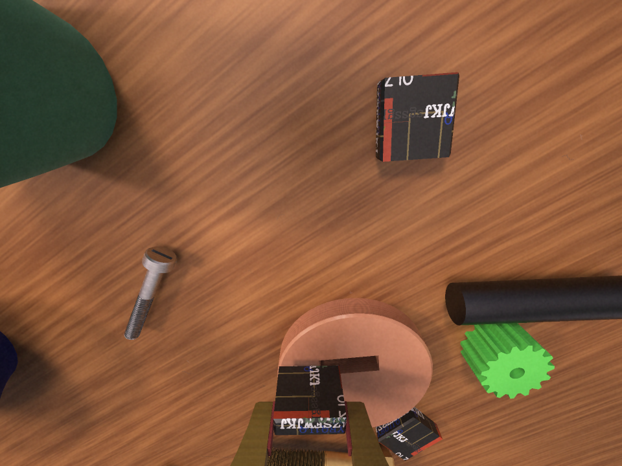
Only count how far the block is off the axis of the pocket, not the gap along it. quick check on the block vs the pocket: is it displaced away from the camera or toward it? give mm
toward the camera, 2 mm
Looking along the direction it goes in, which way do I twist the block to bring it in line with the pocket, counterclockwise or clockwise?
Twist it 7° counterclockwise.
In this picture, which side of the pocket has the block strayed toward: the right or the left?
It has strayed toward the left.
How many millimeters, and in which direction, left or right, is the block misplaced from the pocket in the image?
17 mm, left
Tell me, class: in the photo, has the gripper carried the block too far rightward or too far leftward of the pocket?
It has carried it too far leftward.
